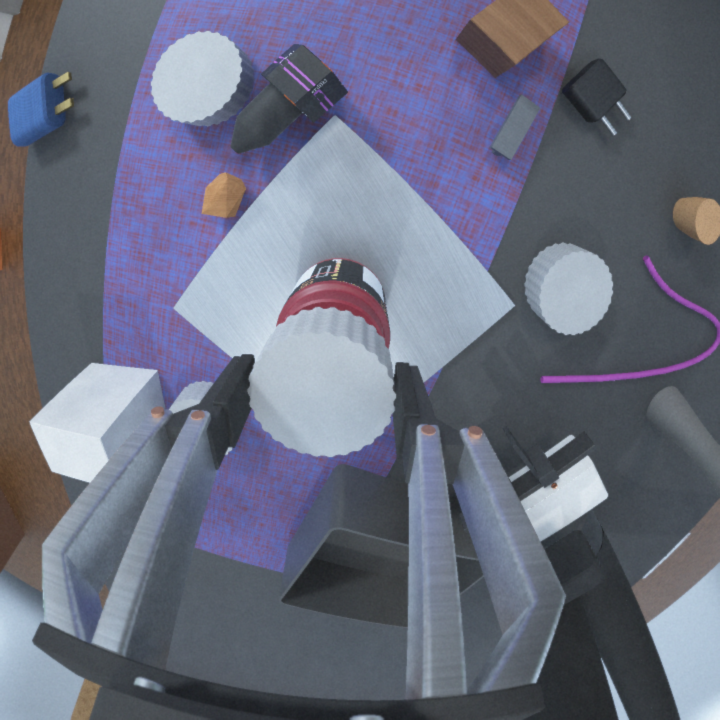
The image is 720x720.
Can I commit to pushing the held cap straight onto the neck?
Yes. It's lined up and straight, so guide it straight on.
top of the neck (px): (329, 352)
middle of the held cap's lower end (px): (326, 368)
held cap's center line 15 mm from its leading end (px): (323, 386)
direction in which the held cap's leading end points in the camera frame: [0.02, -0.46, 0.89]
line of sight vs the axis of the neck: 27 degrees
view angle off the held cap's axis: 30 degrees
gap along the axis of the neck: 16.5 mm
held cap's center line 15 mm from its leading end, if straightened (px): (323, 386)
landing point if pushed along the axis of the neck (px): (329, 352)
